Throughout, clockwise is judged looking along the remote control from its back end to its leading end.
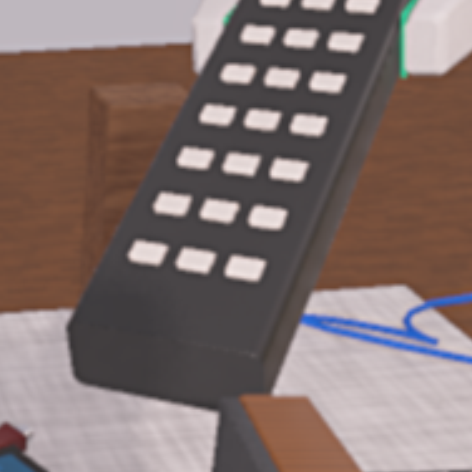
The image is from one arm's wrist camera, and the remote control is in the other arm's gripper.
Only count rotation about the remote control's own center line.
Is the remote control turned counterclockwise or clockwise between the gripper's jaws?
counterclockwise
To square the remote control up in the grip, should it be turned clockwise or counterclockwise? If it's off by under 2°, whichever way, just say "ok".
clockwise
